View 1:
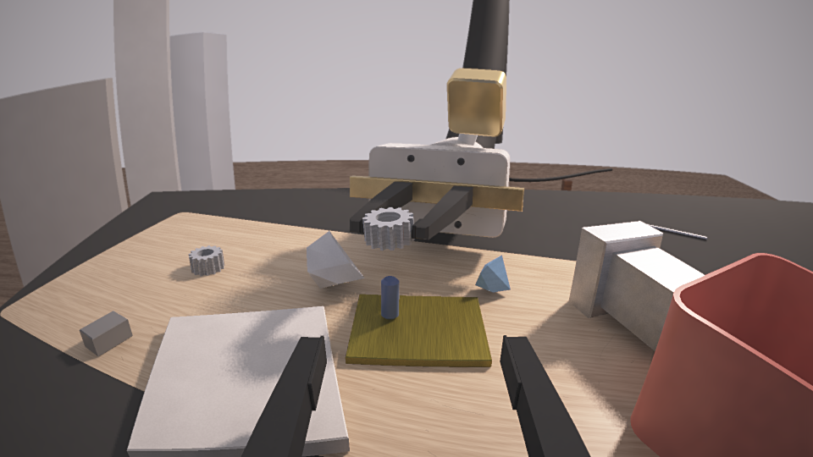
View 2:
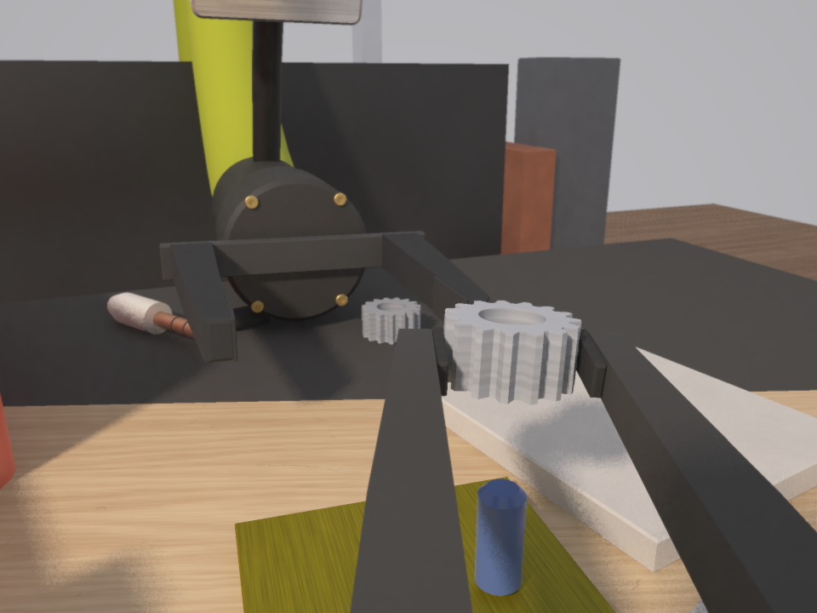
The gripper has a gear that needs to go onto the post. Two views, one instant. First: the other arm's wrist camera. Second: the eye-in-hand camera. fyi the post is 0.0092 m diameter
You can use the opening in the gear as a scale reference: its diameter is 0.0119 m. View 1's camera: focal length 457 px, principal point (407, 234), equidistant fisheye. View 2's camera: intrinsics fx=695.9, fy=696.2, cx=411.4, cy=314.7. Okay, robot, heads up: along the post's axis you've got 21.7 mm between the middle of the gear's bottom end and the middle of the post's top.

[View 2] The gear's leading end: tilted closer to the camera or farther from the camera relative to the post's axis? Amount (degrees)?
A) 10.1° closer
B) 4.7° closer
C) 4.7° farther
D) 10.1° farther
B
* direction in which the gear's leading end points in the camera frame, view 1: [0.04, 0.90, 0.43]
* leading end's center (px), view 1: (389, 239)
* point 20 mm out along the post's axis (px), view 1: (390, 241)
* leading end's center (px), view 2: (506, 379)
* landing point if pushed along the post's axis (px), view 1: (389, 279)
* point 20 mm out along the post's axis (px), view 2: (507, 390)
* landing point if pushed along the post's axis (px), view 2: (501, 484)
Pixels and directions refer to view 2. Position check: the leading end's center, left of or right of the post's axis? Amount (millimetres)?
0.1 mm left
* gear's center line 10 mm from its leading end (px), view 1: (388, 220)
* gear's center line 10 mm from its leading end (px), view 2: (511, 326)
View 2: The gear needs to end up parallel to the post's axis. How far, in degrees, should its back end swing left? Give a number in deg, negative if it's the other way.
1.8
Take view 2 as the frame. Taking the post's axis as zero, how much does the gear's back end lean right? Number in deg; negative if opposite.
1.8
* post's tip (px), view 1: (390, 278)
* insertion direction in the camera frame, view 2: [0.00, 0.95, 0.32]
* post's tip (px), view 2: (502, 487)
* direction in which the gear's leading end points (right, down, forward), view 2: [-0.04, 0.97, 0.25]
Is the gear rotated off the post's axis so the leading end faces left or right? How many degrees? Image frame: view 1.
3.8° right
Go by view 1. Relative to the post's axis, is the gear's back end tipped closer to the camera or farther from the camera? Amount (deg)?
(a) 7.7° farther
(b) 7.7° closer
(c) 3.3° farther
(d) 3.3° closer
d
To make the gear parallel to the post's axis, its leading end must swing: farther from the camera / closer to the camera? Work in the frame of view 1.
closer
